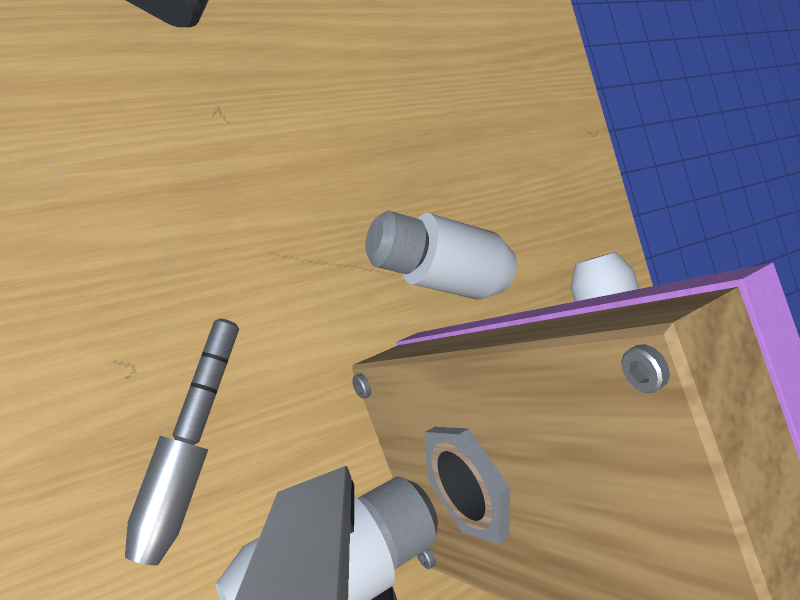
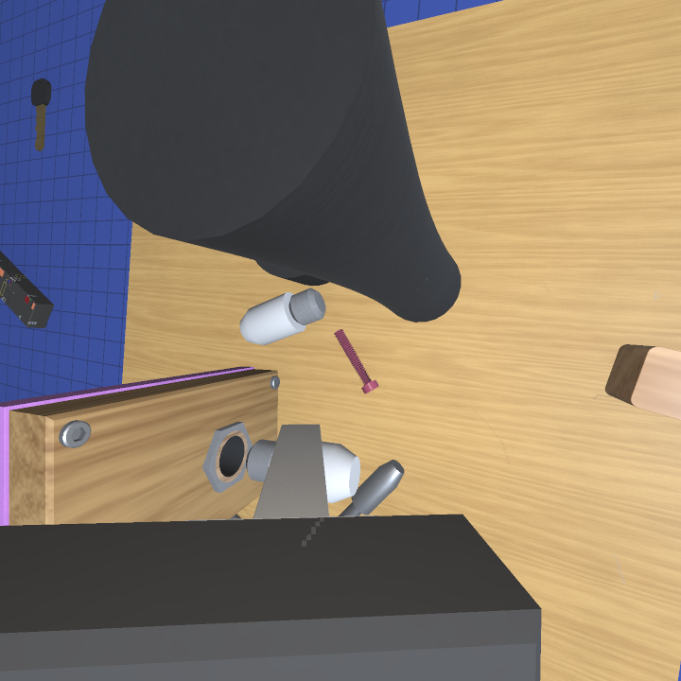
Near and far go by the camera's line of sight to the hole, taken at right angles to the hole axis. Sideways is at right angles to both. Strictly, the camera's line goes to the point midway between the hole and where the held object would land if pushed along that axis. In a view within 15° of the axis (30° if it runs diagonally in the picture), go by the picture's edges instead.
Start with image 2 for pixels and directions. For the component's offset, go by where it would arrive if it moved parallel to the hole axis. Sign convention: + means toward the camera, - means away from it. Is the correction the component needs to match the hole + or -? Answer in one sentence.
The correction is +.
